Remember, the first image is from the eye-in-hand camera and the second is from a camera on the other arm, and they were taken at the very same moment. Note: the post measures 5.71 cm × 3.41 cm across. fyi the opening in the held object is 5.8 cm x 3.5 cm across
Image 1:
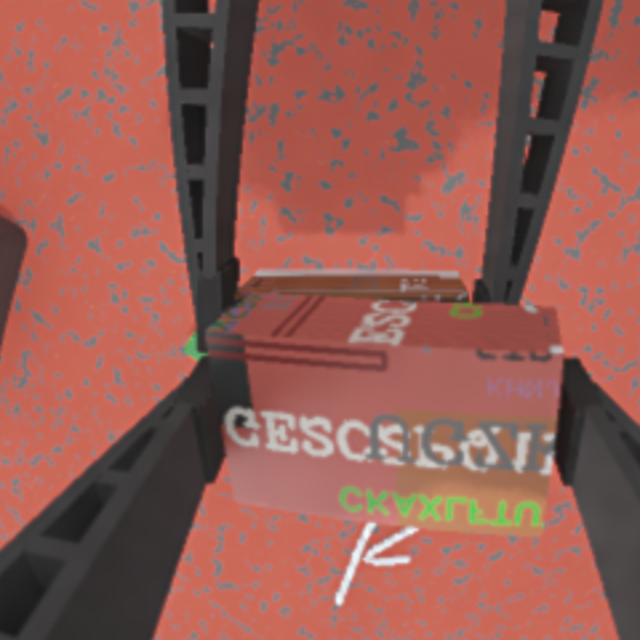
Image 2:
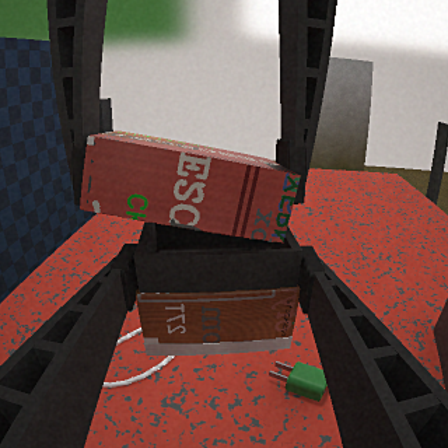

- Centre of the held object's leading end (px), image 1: (399, 386)
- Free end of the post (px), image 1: (346, 386)
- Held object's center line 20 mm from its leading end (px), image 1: (378, 437)
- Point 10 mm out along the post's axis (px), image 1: (343, 402)
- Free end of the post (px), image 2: (216, 231)
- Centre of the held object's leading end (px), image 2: (183, 209)
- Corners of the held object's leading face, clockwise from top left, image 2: (79, 209), (110, 183), (256, 208), (282, 243)
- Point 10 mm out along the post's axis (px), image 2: (216, 206)
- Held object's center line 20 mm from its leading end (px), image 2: (193, 153)
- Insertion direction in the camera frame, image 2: [-0.01, 0.94, 0.35]
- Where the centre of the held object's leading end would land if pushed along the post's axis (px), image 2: (184, 236)
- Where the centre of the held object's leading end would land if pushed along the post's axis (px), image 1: (398, 369)
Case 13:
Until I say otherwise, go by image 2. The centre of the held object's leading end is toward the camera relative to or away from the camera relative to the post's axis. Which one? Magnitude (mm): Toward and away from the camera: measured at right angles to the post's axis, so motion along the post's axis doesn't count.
Toward, 4.2 mm
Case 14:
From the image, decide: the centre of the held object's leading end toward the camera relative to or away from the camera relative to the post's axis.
Toward
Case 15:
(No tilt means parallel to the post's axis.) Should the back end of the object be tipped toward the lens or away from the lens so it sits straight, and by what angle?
Toward the lens, 7°
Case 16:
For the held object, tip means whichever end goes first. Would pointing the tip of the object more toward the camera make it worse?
Yes
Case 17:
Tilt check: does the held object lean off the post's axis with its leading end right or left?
Left
